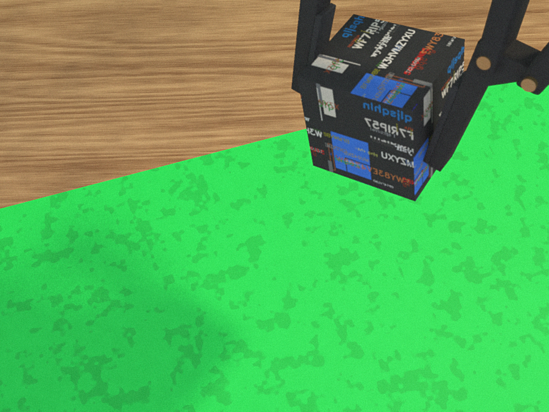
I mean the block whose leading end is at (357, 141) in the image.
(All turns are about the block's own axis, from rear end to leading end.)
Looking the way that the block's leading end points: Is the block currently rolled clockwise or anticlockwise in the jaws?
clockwise

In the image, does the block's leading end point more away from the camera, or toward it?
toward

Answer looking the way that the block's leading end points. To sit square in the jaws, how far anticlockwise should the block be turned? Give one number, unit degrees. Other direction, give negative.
14

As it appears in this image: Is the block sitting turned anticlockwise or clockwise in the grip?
anticlockwise
